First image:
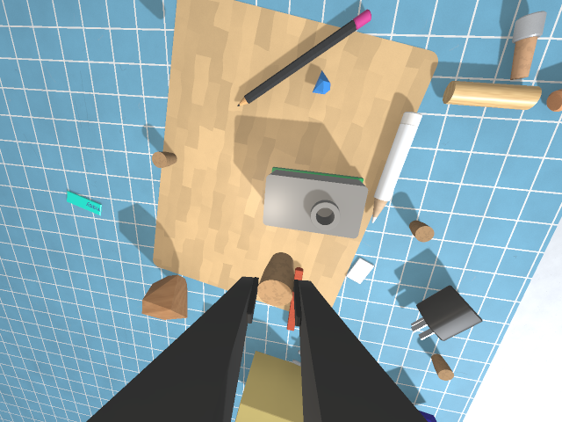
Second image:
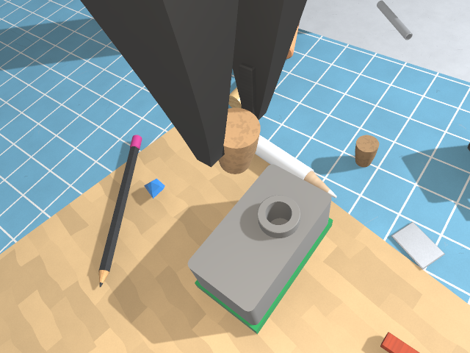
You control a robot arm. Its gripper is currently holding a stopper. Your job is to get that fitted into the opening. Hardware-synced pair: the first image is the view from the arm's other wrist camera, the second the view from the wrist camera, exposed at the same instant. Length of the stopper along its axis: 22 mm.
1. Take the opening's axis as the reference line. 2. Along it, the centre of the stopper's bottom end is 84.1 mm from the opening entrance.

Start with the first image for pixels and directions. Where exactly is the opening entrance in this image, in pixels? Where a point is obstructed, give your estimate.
(325, 216)

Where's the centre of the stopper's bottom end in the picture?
(282, 261)

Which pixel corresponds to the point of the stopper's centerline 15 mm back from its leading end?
(277, 281)

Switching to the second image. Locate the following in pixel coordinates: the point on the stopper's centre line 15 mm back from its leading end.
(235, 139)

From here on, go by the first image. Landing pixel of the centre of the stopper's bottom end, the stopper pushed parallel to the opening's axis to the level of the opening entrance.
(296, 213)

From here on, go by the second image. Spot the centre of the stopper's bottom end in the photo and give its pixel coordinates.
(234, 160)

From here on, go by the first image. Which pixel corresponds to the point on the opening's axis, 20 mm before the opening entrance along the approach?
(325, 224)

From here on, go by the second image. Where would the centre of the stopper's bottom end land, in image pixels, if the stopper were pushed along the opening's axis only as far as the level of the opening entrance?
(254, 246)

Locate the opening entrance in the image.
(278, 213)

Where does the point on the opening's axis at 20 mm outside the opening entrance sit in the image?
(277, 196)

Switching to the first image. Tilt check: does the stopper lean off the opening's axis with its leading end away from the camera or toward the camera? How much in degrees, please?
Toward, 11 deg

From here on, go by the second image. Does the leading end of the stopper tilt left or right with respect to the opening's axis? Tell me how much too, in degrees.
Left, 8 deg

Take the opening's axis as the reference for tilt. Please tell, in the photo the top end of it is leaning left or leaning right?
right

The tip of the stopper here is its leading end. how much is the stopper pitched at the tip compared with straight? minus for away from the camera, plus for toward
-7°
